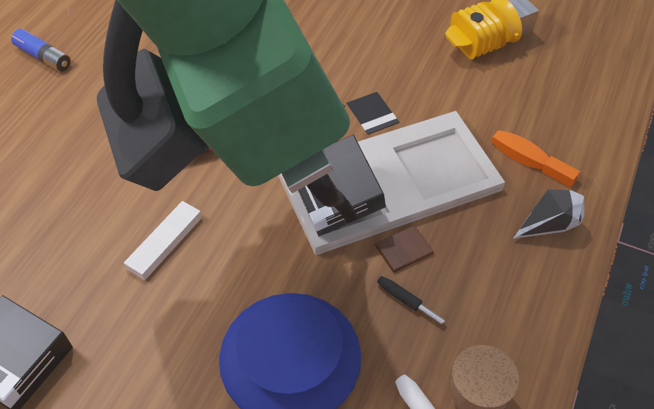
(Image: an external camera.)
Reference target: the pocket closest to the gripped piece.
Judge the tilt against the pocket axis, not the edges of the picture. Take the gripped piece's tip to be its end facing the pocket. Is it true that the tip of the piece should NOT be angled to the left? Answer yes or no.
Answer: no
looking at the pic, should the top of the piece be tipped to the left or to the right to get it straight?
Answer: right
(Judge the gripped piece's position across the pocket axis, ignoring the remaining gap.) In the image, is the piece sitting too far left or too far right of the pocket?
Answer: Left
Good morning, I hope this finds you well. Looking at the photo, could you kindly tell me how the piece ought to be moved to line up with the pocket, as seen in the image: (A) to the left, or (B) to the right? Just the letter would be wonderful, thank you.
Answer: B
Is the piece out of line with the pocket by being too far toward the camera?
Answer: Yes
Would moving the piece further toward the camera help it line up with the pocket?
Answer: No
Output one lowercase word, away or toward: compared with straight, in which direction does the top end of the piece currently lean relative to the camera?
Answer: toward
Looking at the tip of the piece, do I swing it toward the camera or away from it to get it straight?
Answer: Toward
